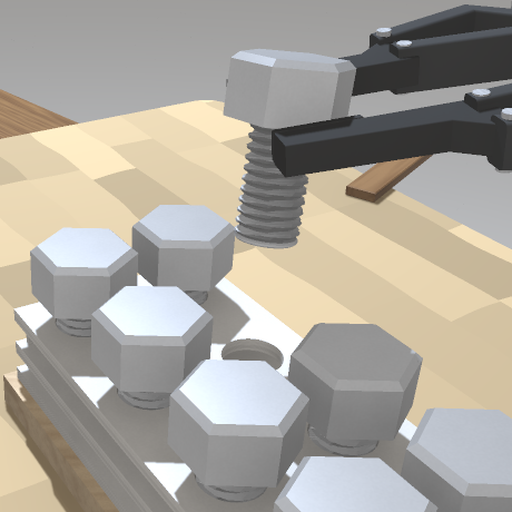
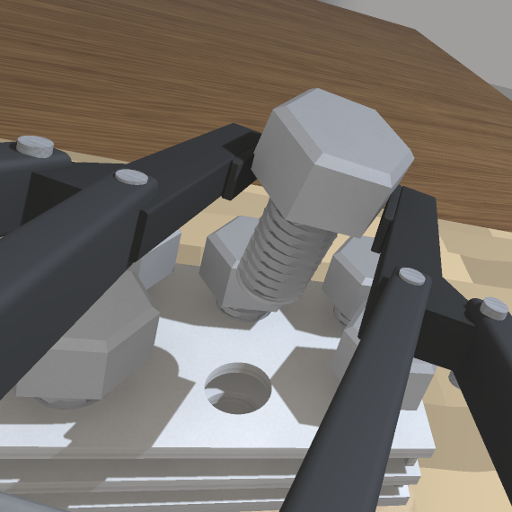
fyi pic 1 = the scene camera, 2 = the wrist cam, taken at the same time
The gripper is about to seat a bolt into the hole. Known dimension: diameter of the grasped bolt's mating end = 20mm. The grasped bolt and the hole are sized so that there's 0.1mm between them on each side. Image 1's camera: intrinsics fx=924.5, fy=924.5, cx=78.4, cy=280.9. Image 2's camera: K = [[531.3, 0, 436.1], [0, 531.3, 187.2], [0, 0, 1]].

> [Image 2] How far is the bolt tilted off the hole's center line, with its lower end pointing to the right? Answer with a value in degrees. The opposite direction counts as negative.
-9
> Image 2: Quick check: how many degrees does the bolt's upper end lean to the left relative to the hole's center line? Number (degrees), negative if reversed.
-9
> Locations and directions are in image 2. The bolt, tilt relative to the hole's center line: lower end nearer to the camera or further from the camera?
further
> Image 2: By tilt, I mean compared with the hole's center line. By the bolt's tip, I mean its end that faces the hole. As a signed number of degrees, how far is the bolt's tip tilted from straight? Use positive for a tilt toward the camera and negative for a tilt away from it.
-8°
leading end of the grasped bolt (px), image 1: (265, 239)
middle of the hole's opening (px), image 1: (252, 355)
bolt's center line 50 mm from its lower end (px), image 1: (292, 72)
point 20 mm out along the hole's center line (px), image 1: (258, 304)
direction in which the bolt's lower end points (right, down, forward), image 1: [-0.09, 0.94, 0.34]
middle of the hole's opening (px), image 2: (238, 387)
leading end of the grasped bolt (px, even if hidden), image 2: (270, 279)
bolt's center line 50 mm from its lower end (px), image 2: (343, 143)
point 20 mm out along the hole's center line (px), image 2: (252, 340)
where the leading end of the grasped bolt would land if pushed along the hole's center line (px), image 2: (238, 387)
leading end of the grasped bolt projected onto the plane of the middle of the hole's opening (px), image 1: (252, 355)
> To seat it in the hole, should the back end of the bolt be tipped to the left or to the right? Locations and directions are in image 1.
left
